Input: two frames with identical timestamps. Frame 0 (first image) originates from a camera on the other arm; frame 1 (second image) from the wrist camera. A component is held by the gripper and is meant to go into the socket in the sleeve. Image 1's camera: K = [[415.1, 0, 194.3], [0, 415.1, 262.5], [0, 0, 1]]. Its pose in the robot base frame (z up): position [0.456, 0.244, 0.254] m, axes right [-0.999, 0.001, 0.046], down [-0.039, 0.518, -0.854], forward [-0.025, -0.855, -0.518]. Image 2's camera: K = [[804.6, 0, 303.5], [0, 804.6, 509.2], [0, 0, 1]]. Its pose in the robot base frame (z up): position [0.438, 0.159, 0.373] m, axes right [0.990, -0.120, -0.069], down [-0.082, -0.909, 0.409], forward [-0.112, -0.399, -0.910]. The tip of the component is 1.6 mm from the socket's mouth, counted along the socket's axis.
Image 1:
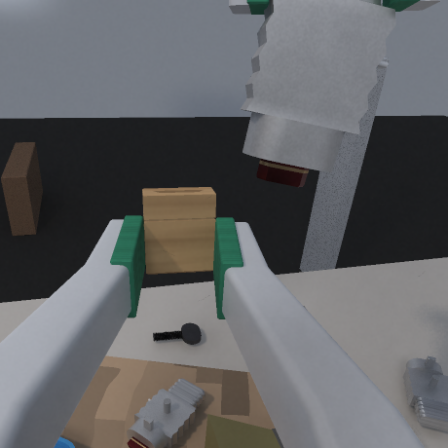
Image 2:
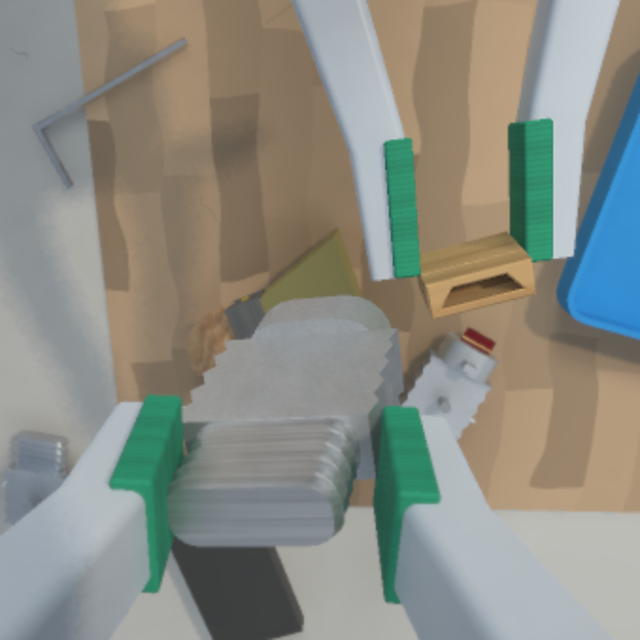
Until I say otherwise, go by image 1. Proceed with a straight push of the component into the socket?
Not yet. Tilt the component's rear end 10° left and 5° to the near side, pivoting on its tip. Roll it 6° counterclockwise, as seen from its rear end. Shift the component 29.6 mm left and 6.3 mm to the near side. Then guide it straight in.
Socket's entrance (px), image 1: (178, 190)
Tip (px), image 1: (281, 183)
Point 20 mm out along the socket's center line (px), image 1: (178, 117)
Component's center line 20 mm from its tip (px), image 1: (300, 112)
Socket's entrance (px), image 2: (480, 290)
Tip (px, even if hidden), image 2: (330, 327)
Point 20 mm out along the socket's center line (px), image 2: (500, 322)
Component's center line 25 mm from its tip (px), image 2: (305, 384)
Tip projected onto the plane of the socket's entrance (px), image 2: (330, 325)
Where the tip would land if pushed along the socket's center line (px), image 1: (280, 188)
